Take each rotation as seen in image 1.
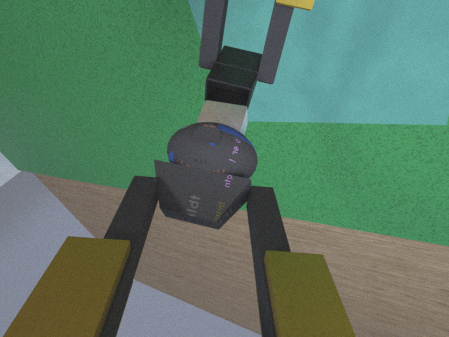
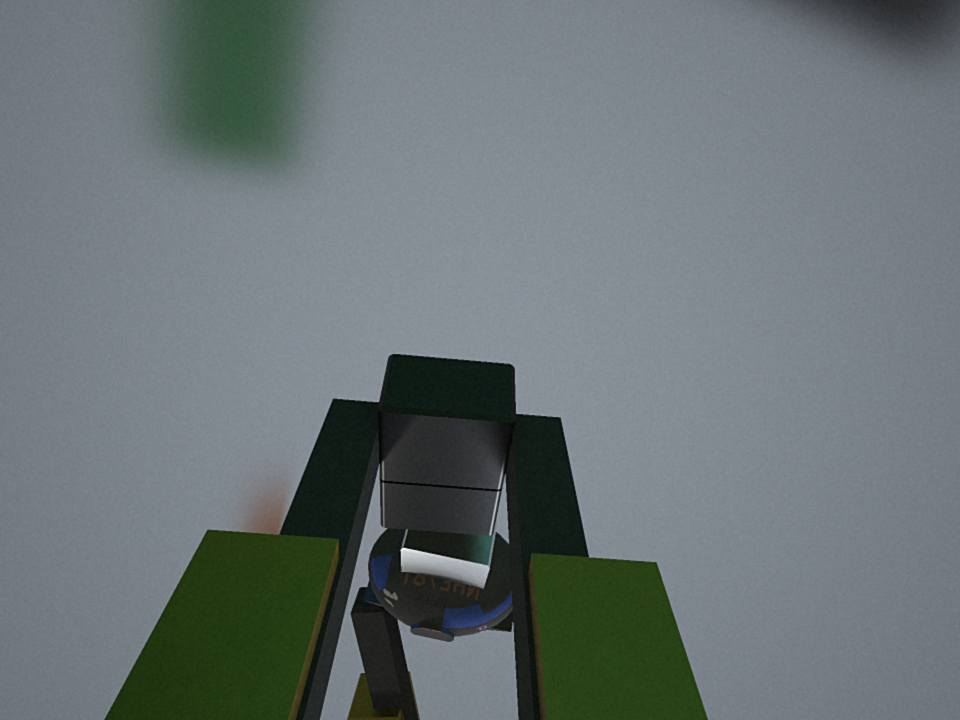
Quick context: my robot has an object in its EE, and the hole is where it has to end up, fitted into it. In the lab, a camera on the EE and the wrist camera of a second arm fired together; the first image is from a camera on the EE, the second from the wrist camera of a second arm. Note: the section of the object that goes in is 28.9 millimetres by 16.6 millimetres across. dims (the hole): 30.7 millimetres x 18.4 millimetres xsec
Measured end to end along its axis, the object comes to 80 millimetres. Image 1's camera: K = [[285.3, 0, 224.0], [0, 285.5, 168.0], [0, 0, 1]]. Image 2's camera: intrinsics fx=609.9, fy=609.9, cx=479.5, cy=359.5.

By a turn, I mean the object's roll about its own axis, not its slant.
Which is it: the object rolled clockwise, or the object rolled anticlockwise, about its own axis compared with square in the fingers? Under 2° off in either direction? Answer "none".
Anticlockwise
